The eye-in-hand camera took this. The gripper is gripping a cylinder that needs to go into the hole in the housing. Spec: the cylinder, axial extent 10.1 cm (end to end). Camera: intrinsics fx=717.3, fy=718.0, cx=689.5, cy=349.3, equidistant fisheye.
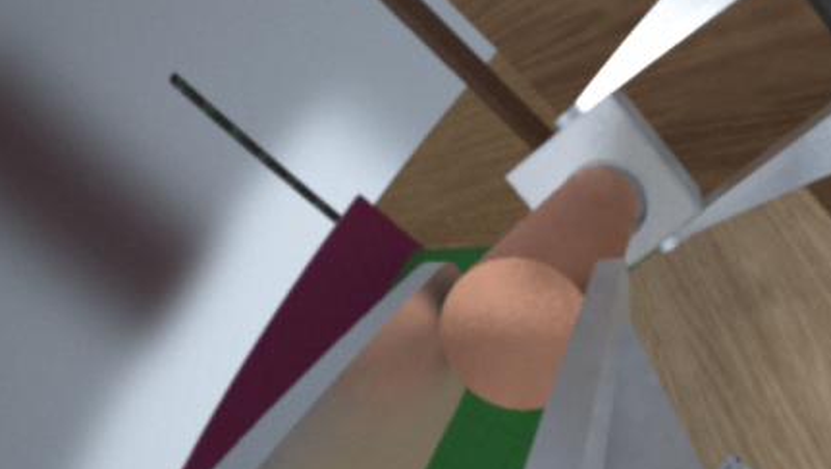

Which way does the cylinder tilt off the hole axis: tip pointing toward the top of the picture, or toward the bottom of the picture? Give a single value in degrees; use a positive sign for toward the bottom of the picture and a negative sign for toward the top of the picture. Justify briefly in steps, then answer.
Tip at (597, 206)
50 mm back along its center line: (570, 249)
If it were straight, that would be at (570, 245)
The difference has a component of 3.5 px toward the bottom of the picture
At about 4.8 px/mm, that's 3.5 / 4.8 = 0.7 mm
Its rear end leans asin(0.7 / 50) = 1° that way, so its tip points toward the top of the picture
So: -1

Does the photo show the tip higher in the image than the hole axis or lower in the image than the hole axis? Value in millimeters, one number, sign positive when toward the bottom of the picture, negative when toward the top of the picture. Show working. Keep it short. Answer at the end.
Tip at (597, 206), hole at (605, 206)
Gap along the axis ≈ 15.0 mm
Pushed straight in, it lands at (603, 198)
Its miss has a component of 8.0 px toward the top of the picture
Scale that way ≈ 3.38 px/mm
Offset = 8.0 / 3.38 = 2.4 mm
So: -2.4

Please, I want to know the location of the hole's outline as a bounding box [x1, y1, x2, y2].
[564, 165, 647, 247]

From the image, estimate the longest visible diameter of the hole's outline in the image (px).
83 px

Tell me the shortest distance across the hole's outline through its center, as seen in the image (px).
81 px

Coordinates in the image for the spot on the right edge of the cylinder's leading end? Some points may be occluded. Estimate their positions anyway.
(638, 206)

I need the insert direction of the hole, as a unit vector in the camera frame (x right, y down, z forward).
[-0.01, -0.35, 0.94]

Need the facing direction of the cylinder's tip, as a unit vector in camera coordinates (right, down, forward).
[-0.01, -0.36, 0.93]
